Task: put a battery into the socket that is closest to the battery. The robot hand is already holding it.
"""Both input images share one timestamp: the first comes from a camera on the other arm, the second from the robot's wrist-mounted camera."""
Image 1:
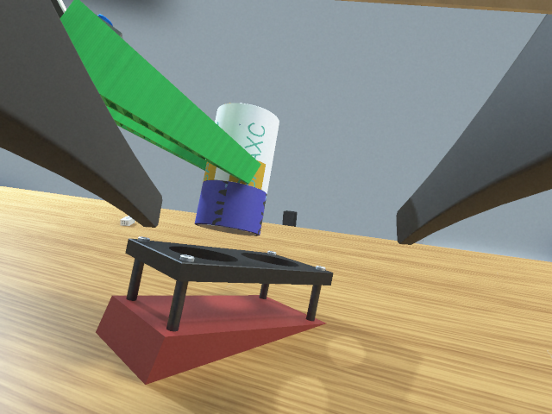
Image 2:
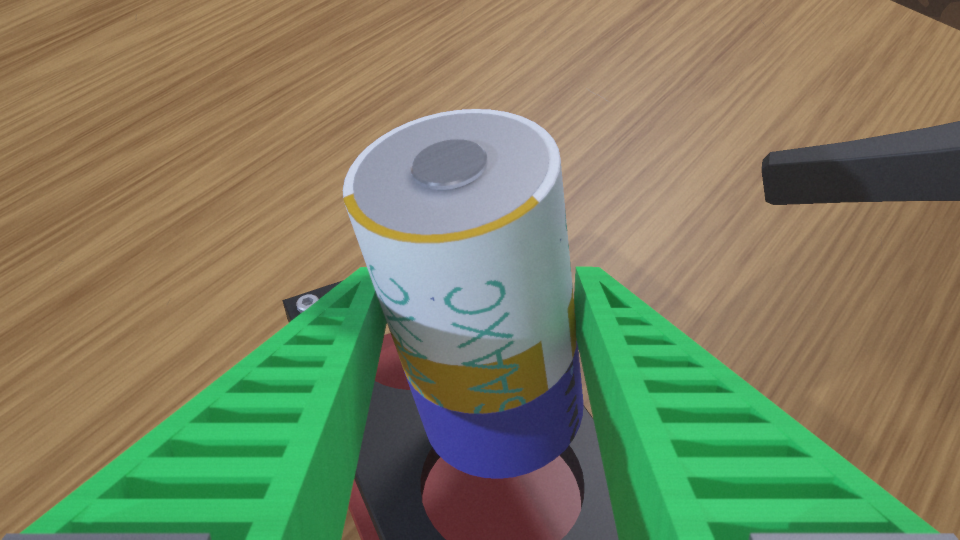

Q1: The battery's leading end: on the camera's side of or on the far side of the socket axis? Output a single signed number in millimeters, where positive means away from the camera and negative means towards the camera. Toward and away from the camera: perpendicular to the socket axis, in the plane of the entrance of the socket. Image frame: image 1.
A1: 1.4
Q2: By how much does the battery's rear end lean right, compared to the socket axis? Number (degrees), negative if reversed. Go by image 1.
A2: -0.9
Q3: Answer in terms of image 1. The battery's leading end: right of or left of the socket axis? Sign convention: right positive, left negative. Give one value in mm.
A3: 8.9
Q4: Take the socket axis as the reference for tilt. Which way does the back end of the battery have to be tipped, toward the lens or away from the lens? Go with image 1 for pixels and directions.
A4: Toward the lens
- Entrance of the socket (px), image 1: (204, 253)
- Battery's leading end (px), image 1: (227, 230)
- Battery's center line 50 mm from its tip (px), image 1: (244, 136)
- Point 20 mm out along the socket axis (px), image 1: (212, 213)
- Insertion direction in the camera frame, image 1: [-0.20, 0.98, -0.02]
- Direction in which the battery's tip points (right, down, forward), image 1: [-0.16, 0.97, -0.17]
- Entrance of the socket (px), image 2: (502, 480)
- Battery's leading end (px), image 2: (502, 407)
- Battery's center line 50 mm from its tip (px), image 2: (462, 223)
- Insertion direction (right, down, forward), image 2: [0.00, 0.72, 0.70]
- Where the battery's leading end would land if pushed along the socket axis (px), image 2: (501, 443)
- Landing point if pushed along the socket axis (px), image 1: (221, 256)
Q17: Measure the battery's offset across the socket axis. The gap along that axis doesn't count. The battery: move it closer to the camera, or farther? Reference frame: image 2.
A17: Closer
